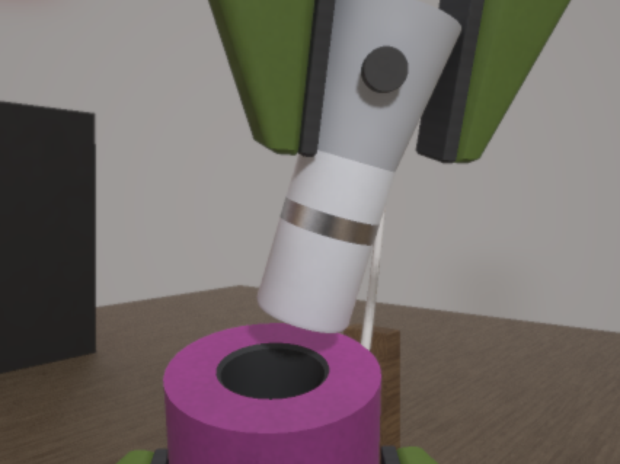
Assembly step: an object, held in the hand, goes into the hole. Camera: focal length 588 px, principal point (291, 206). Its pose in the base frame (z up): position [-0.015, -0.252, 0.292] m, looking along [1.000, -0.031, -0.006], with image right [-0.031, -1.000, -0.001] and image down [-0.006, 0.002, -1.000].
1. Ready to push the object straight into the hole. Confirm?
No. Swing the object's rear end 17 degrees to the left and 7 degrees nearer to the camera, pivoting on its tip. Shift the object 3.5 mm to the left and 3.7 mm nearer to the camera. Then push it straight in.
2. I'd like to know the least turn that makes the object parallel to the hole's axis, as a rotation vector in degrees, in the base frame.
[-17, -6, -4]
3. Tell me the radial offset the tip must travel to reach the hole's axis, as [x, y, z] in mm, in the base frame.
[-3.5, 3.6, -0.9]
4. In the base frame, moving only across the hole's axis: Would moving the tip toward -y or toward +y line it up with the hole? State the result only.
+y
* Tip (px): (301, 313)
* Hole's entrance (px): (272, 368)
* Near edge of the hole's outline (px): (271, 396)
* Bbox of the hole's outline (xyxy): [220, 344, 324, 396]
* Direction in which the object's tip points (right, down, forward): [-0.28, 0.95, 0.11]
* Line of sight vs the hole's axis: 61 degrees
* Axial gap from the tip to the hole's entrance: 5.3 mm
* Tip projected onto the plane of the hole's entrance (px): (301, 353)
